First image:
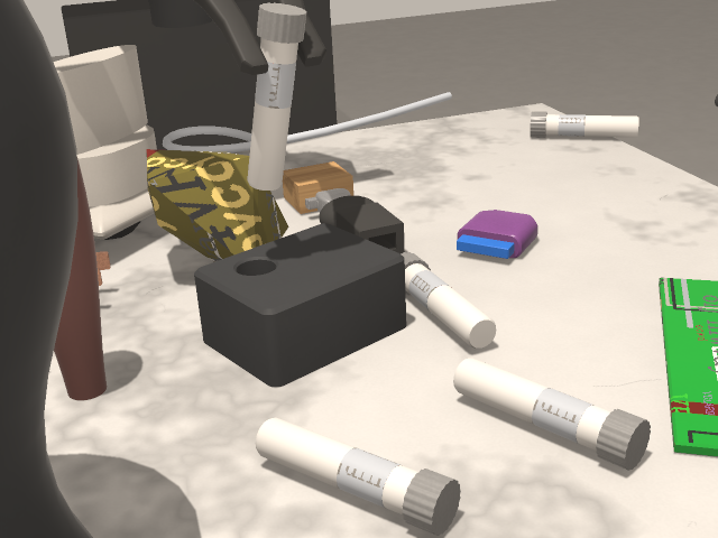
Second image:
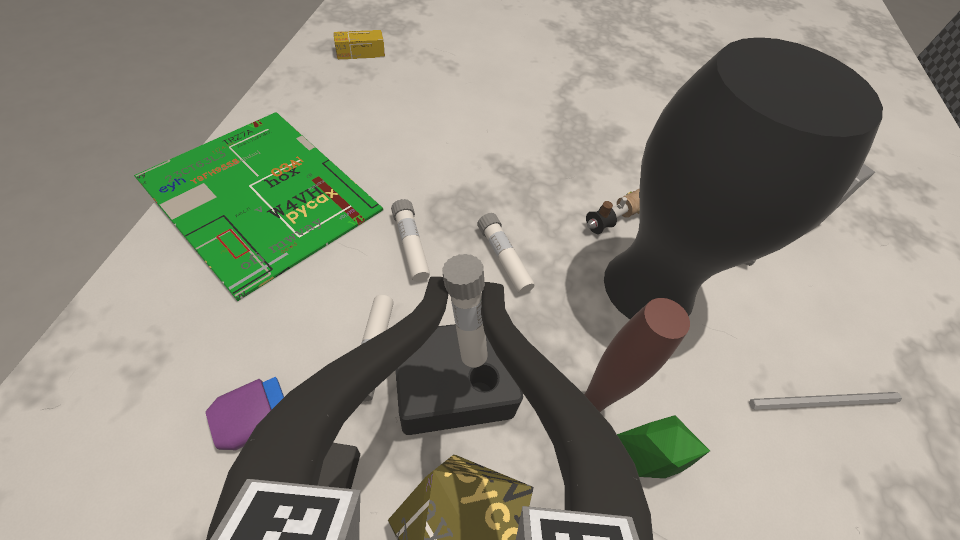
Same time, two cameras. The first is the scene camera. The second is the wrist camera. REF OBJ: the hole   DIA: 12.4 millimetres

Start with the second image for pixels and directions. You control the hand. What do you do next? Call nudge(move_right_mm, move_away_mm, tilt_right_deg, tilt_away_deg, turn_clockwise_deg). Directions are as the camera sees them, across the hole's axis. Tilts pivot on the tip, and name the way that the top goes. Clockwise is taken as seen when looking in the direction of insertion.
nudge(5.6, 2.5, 10, -6, 0)
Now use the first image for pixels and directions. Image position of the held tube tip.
(264,184)
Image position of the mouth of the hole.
(255,265)
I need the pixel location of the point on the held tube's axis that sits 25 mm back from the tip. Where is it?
(272,104)
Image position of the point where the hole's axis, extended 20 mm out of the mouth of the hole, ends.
(249,205)
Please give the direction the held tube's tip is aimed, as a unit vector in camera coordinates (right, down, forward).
[-0.14, 0.87, 0.47]
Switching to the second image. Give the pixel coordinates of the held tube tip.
(474,356)
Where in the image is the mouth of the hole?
(484,377)
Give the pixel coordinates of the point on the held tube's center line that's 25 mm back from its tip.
(469,319)
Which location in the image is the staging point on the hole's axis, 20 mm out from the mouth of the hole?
(488,359)
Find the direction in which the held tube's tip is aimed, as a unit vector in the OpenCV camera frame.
[0.06, 0.67, 0.74]
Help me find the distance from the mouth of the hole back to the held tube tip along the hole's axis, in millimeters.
24.8
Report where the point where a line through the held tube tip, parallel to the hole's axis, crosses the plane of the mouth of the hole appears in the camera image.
(470,379)
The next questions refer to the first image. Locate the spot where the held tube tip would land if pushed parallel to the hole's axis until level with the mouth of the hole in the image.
(271,259)
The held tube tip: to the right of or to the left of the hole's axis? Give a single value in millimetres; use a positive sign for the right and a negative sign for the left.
5.1
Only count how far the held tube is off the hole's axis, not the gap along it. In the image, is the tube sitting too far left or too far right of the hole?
Right
